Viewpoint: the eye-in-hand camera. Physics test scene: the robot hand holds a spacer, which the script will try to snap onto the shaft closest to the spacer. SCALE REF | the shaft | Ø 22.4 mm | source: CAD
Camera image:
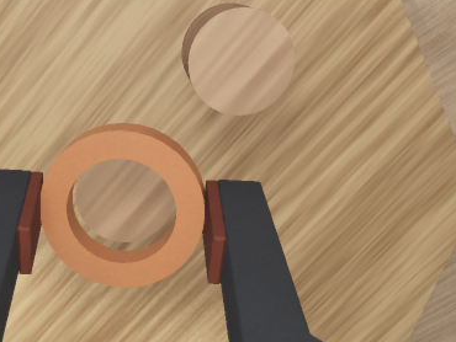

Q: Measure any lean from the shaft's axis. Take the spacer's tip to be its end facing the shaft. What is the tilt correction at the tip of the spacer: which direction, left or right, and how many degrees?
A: Left, 6°
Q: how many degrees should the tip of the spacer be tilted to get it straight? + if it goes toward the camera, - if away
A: -3°
